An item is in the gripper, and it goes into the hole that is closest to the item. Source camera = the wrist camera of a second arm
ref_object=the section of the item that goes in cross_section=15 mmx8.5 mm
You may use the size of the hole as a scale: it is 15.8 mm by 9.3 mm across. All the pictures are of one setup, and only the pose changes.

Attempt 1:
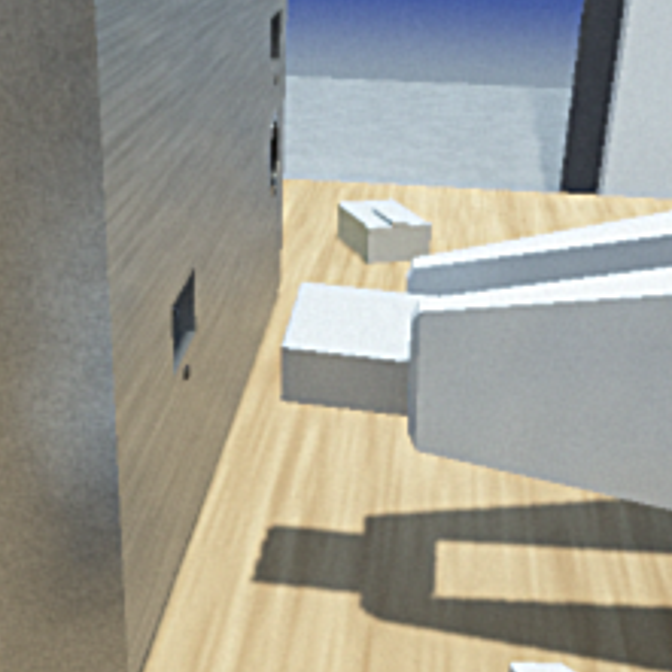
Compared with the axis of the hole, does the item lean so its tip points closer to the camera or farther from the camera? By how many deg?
2 degrees farther
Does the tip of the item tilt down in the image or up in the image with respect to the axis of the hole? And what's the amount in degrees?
3 degrees up
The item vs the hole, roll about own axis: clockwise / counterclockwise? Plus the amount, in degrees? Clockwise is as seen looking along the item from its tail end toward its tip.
13 degrees counterclockwise
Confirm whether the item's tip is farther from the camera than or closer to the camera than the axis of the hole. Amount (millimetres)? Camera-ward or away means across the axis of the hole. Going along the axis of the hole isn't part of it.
1.2 mm farther
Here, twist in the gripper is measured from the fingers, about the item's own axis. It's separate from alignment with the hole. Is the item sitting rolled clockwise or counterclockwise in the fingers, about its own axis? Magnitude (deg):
18 degrees counterclockwise
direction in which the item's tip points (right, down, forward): [-0.99, -0.13, 0.11]

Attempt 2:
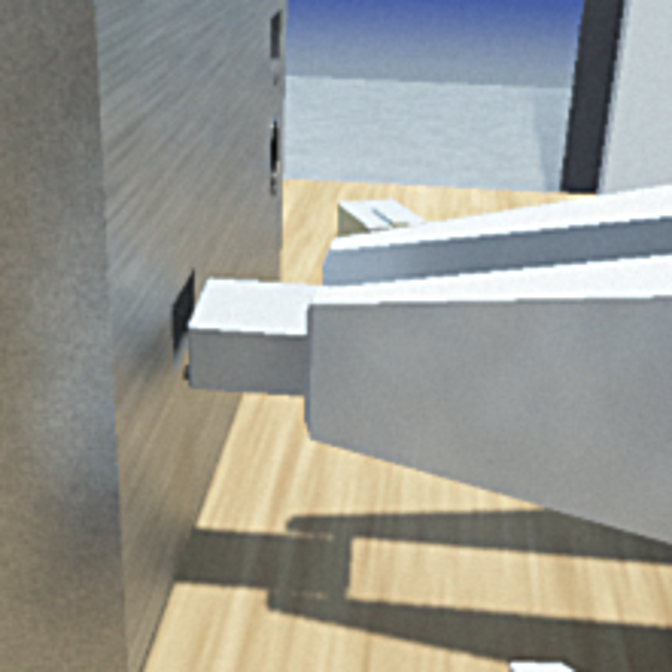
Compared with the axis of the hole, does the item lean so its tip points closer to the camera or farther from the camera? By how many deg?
0 degrees
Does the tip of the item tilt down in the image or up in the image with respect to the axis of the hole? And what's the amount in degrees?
0 degrees
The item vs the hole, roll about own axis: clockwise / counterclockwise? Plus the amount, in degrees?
5 degrees counterclockwise
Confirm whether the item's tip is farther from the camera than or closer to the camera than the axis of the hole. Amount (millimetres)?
1.3 mm closer
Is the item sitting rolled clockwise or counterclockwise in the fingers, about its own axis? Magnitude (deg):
5 degrees counterclockwise
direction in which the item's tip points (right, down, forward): [-0.99, -0.08, 0.08]

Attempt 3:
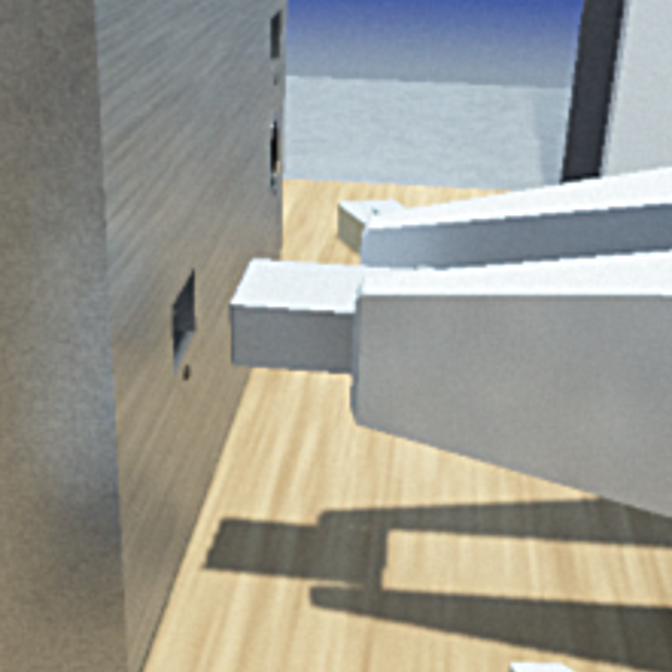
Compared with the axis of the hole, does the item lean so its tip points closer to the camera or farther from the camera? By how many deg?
2 degrees farther
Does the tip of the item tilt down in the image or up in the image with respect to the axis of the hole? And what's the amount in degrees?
1 degree up
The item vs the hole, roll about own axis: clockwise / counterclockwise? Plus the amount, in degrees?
4 degrees counterclockwise
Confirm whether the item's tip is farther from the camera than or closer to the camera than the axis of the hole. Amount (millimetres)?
1.7 mm farther
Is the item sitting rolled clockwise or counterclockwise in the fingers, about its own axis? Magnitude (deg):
0 degrees
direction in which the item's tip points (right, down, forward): [-0.99, -0.09, 0.12]

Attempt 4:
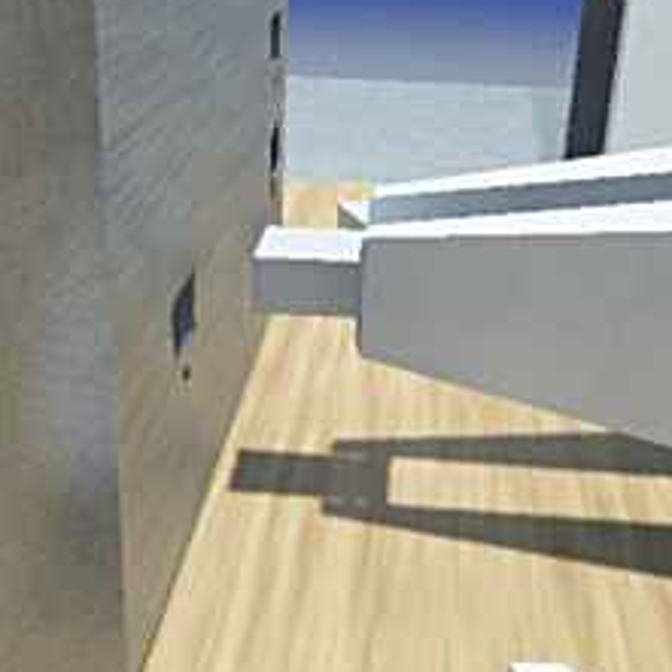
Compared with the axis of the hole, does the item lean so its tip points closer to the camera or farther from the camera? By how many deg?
0 degrees
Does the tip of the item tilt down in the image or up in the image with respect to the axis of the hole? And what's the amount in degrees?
0 degrees
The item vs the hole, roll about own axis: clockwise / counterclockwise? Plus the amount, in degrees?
0 degrees
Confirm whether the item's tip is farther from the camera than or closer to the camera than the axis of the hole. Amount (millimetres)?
24.1 mm farther
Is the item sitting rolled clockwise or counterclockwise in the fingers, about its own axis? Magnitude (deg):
0 degrees
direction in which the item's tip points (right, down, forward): [-0.99, -0.06, 0.09]

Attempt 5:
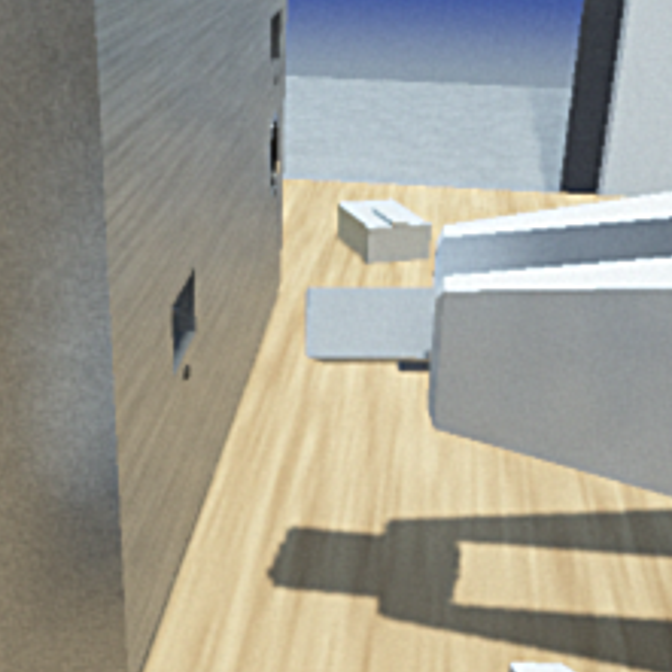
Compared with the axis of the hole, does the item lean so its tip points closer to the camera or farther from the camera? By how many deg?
4 degrees farther
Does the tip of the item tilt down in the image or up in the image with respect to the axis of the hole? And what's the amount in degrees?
3 degrees down
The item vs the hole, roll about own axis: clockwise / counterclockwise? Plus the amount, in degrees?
24 degrees clockwise
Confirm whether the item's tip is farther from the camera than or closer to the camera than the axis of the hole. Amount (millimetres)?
0.1 mm closer
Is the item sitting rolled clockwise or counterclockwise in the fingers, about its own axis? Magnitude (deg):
24 degrees clockwise
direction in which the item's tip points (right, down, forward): [-0.99, -0.02, 0.16]

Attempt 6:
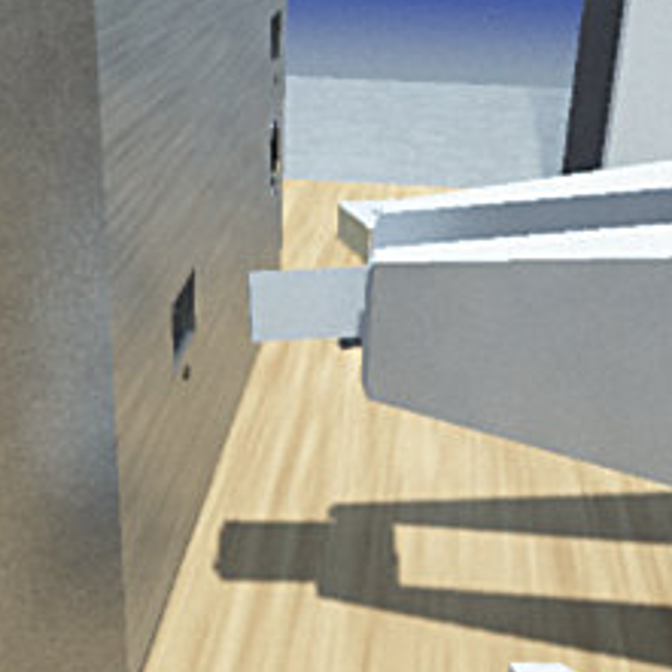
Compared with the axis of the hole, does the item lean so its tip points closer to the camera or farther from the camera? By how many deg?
5 degrees closer
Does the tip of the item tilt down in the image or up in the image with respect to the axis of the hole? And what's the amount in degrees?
6 degrees down
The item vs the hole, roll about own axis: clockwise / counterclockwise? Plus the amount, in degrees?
21 degrees clockwise
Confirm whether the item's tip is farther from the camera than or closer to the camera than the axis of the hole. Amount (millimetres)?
0.6 mm closer
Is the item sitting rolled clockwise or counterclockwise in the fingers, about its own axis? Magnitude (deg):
20 degrees clockwise
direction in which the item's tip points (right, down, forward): [-1.00, 0.05, 0.01]

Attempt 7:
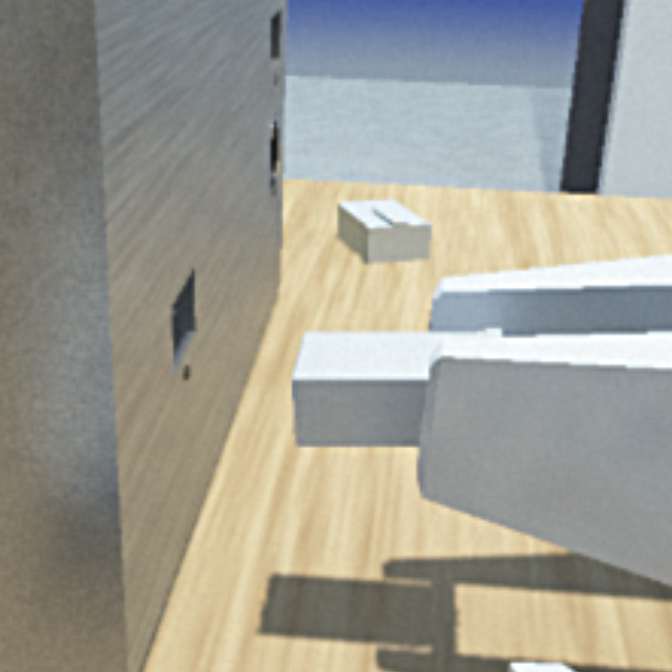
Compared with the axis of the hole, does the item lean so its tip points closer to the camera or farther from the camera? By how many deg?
1 degree farther
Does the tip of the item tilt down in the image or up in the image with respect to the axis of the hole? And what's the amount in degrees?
3 degrees down
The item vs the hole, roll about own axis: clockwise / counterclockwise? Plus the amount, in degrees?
0 degrees
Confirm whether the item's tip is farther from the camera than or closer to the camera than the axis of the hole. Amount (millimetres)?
10.3 mm closer
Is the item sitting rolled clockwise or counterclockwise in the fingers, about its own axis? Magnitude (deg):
0 degrees
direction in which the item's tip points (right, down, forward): [-0.99, -0.01, 0.11]

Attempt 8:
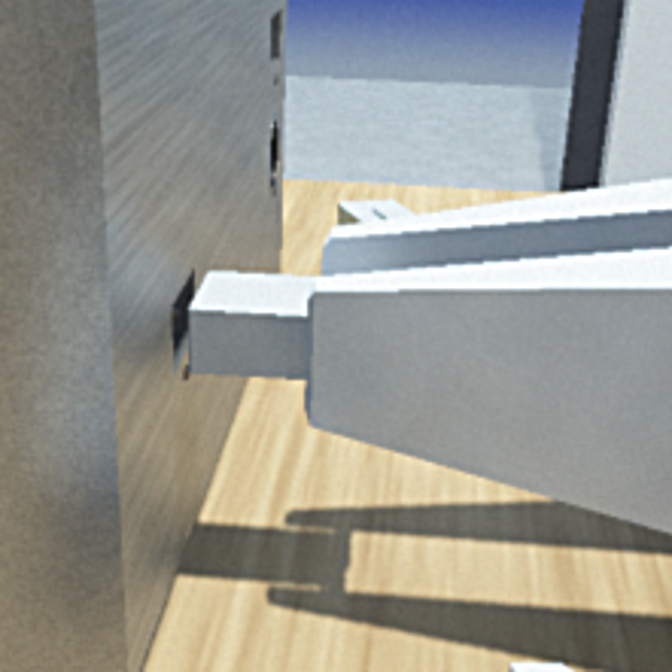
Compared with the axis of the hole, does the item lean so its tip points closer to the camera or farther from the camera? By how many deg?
0 degrees
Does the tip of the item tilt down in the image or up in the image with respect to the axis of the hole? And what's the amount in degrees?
0 degrees
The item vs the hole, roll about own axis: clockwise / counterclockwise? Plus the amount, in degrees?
0 degrees
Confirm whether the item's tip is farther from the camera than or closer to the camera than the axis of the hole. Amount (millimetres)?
0.0 mm
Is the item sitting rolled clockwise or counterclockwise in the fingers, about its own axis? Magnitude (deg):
0 degrees
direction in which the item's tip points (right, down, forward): [-0.99, -0.07, 0.09]
